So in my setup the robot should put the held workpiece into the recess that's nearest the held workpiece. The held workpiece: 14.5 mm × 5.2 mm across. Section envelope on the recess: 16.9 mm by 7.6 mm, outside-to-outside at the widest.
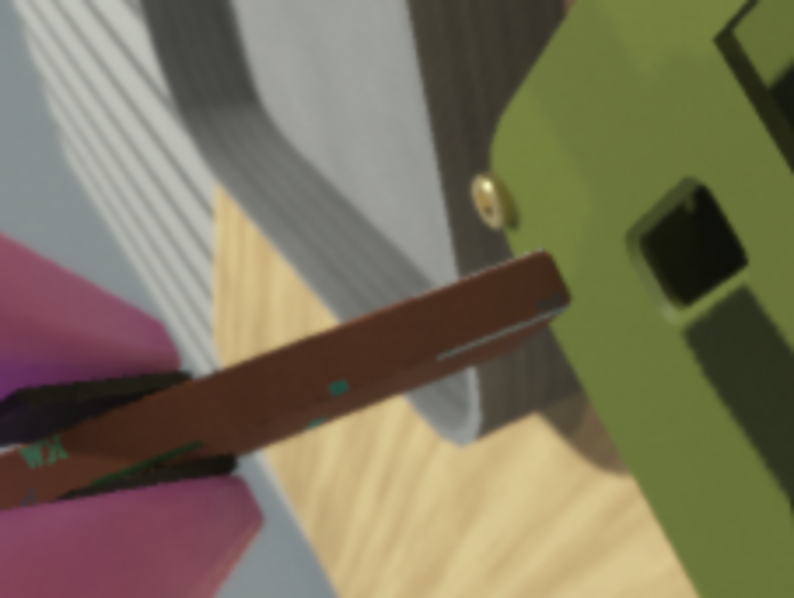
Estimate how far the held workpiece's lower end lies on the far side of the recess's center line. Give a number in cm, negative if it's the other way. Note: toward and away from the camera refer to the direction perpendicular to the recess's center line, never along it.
0.2

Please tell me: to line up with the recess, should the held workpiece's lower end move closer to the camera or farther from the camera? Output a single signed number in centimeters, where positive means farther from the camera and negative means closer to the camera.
-0.2

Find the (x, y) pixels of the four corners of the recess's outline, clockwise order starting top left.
[626, 245], [698, 180], [747, 265], [668, 319]

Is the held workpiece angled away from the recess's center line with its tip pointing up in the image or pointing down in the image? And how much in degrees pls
4° down

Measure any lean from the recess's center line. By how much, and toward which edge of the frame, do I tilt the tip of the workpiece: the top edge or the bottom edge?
4° toward the top edge

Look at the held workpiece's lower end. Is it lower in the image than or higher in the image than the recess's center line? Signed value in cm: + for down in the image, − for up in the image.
-0.2

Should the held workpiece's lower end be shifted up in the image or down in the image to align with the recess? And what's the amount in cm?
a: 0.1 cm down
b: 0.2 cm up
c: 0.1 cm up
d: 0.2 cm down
d

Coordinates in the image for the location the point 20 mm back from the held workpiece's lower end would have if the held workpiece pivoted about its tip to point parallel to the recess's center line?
[320, 398]

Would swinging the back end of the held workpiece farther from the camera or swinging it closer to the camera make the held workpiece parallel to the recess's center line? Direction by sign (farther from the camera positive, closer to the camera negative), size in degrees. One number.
3

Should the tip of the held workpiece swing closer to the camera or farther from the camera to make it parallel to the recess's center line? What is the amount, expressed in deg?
3° closer

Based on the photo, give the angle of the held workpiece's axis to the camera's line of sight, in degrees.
66

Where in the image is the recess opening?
[682, 254]

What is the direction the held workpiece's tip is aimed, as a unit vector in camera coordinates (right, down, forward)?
[0.92, -0.33, 0.22]

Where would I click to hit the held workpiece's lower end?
[534, 299]

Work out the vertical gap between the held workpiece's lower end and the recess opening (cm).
1.3
